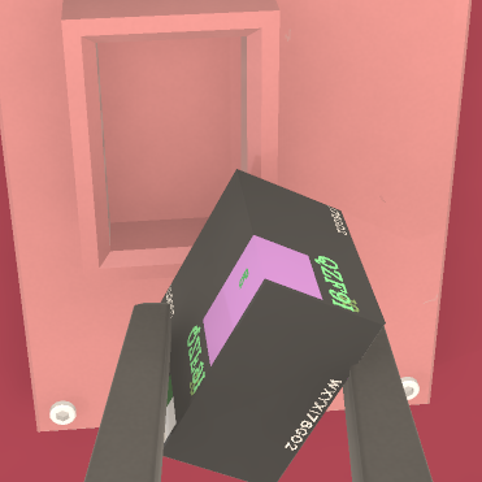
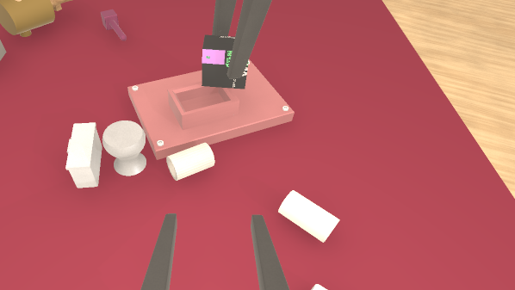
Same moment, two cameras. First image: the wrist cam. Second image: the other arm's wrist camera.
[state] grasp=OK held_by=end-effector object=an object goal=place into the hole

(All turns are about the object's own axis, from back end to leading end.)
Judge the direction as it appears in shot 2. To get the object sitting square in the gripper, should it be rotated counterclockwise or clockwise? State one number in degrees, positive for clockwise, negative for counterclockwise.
-27

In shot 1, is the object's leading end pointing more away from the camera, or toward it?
away
